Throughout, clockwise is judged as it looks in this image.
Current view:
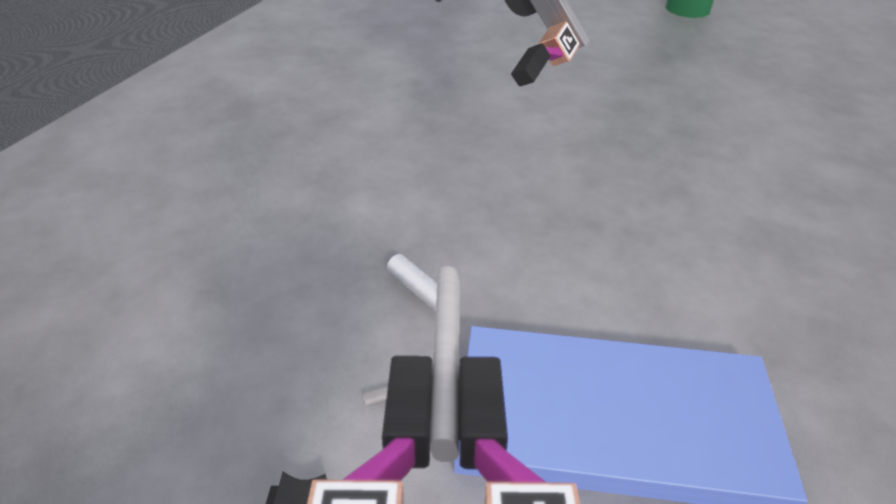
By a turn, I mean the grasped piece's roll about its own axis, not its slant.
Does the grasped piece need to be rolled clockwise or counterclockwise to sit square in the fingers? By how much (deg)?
10.4° clockwise
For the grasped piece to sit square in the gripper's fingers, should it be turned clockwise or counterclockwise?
Clockwise
